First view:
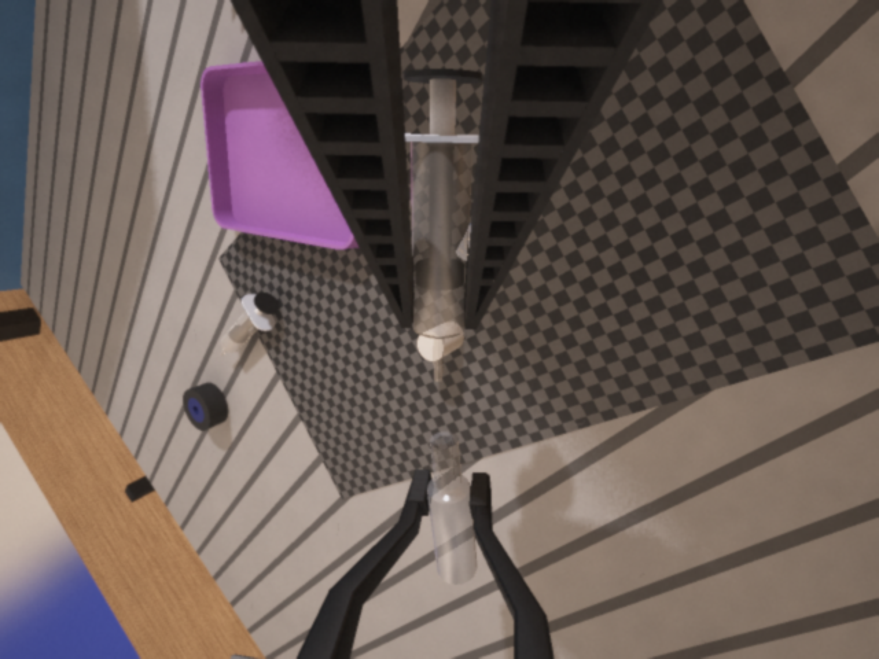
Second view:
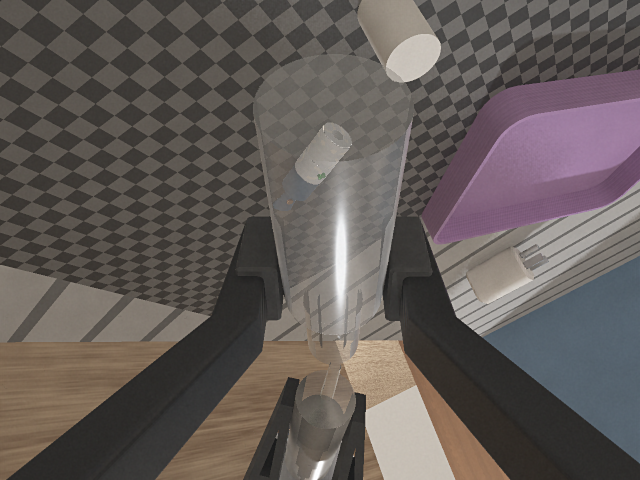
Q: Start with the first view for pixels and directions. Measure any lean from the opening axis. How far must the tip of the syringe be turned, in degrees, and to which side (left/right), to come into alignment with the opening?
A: 6 degrees, right

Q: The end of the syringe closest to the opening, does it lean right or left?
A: It leans left.

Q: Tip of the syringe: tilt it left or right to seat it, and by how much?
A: Right by 6°

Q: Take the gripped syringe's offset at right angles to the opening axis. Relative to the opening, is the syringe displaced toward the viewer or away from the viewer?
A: Away from the viewer

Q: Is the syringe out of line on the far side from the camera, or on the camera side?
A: On the far side from the camera, 3.4 mm.

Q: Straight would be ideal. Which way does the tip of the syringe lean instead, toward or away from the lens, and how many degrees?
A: Away from the lens, 7°

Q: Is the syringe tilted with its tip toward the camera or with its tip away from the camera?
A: It's tilted 7° with its tip away from the camera.

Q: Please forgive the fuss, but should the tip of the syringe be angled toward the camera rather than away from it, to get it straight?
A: Yes
